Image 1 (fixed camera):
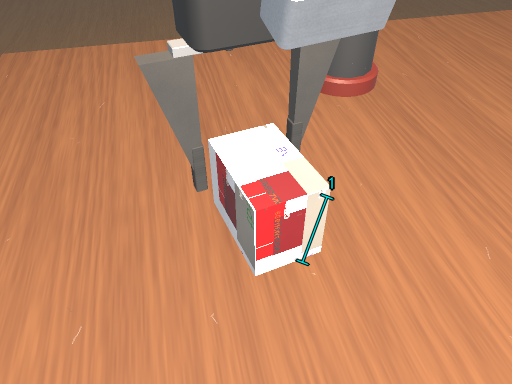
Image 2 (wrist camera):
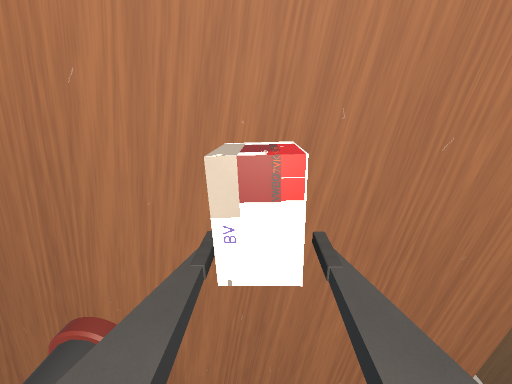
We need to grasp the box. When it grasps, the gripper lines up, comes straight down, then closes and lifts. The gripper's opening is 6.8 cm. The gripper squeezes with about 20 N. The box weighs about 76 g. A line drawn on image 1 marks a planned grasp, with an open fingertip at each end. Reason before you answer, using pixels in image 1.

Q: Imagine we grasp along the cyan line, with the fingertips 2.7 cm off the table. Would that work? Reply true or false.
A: Open fingertips: (302, 262) and (327, 196)
Way in: clear.
The fingers overlap it by 3.8 cm from their tips.
They meet a corner or a slope.
That's too steep for friction to hold.
Answer: false
